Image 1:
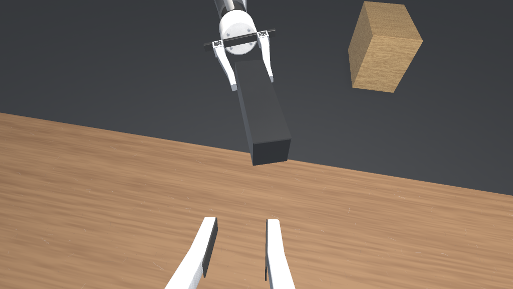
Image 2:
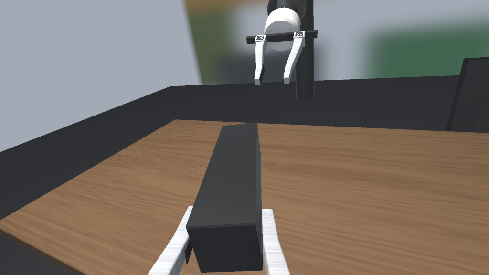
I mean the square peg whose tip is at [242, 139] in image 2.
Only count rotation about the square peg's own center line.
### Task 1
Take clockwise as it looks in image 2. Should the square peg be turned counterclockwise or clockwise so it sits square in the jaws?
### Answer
clockwise
